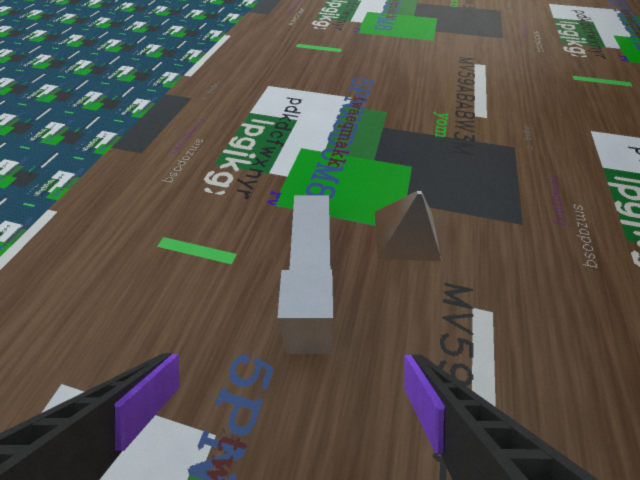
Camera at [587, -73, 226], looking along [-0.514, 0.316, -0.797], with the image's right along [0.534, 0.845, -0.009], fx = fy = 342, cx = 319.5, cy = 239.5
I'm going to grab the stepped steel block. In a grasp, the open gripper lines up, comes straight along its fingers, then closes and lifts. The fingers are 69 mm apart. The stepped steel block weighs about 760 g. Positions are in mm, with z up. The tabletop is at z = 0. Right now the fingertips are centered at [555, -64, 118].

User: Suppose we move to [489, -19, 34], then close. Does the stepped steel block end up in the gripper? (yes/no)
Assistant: yes

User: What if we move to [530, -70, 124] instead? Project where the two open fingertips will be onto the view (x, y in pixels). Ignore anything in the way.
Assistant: [131, 308] and [342, 309]

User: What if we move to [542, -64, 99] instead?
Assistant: [186, 356] and [371, 357]

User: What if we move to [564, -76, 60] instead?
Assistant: [204, 448] and [370, 449]
